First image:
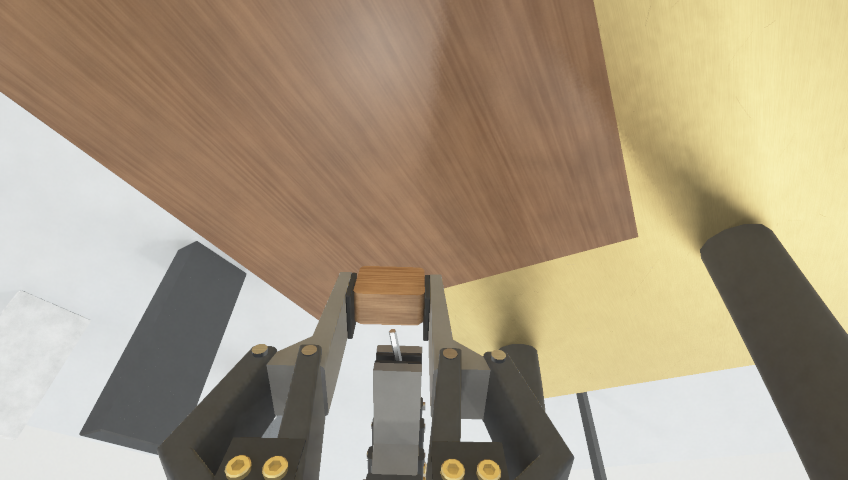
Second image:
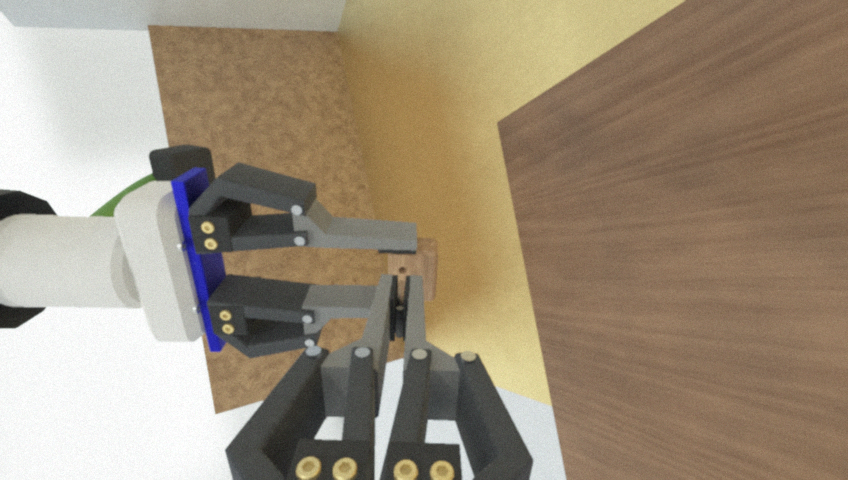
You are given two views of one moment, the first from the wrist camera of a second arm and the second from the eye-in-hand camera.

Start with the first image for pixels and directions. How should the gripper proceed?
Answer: Tilt the gripped hex key's tail end 10 degrees left, pivoting on its leading end. Shift the gripped hex key 2.9 mm right. Then slide it straight in.

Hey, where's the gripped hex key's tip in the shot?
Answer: (392,330)

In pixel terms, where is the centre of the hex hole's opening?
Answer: (399,317)

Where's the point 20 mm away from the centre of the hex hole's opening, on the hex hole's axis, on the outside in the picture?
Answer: (398,355)

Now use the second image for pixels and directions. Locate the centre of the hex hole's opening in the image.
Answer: (402,270)

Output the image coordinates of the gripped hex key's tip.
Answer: (401,282)

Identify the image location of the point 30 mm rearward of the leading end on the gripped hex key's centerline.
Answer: (400,310)

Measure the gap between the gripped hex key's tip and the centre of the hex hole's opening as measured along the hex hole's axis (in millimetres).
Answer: 6.9 mm

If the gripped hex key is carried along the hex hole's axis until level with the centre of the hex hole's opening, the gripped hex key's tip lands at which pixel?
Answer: (402,275)

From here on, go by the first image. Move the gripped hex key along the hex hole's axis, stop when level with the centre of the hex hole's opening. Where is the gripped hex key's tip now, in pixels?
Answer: (392,317)
